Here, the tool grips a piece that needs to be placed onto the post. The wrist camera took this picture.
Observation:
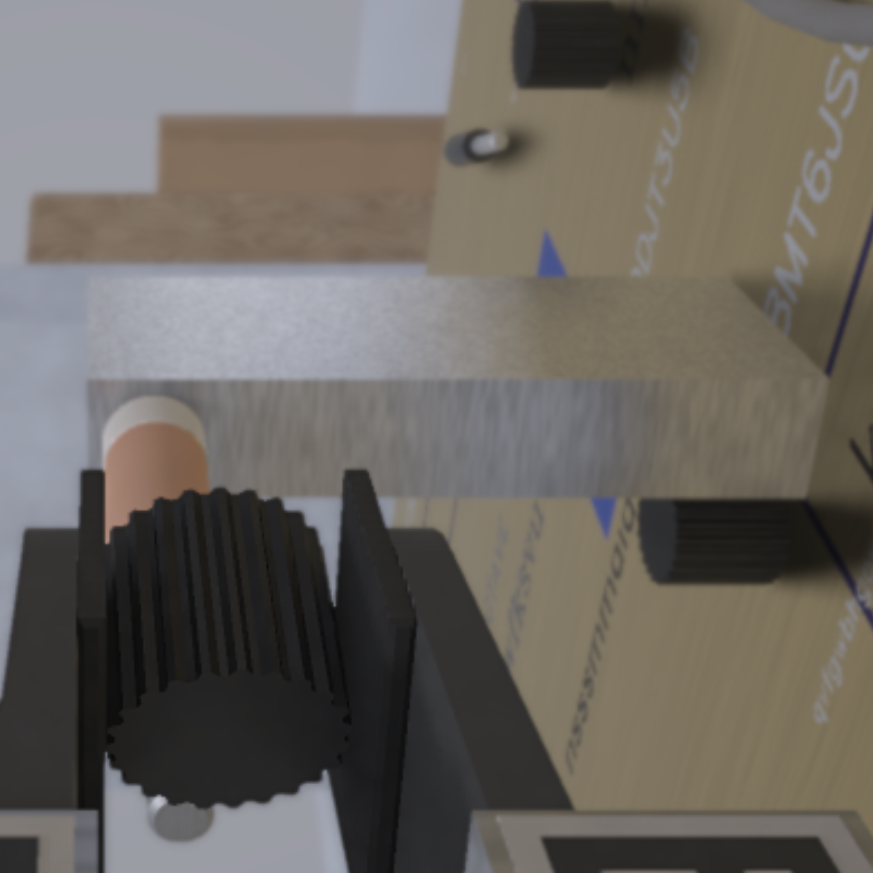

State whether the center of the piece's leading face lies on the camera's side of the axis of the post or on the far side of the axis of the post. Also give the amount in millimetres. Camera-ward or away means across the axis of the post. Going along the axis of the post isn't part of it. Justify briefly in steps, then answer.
Leading end at [209, 562], post at [181, 820]
Gap along the axis ≈ 11.7 mm
Pushed straight on, it lands at [200, 483]
Its miss has a component of 333.5 px towards the camera
Scale that way ≈ 10.37 px/mm
Offset = 333.5 / 10.37 = 32.2 mm
Final answer: camera's side, 32.2 mm
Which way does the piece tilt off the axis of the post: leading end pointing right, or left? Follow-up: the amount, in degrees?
0 degrees
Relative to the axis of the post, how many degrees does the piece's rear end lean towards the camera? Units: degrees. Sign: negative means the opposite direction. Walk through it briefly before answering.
If it were straight, the piece would be seen about 31° from end-on
It's seen about 51° from end-on
Its rear end leans 51 - 31 = 20° away from the camera, so its leading end points towards the camera
Final answer: -20
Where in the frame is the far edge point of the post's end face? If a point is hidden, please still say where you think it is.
[183, 842]
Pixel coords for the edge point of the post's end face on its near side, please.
[178, 799]
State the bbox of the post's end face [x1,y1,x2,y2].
[154, 799, 207, 842]
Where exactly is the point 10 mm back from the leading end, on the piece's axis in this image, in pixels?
[222, 681]
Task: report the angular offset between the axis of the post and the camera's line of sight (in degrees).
40 degrees
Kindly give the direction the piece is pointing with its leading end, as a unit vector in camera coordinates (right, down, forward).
[-0.03, -0.70, 0.72]
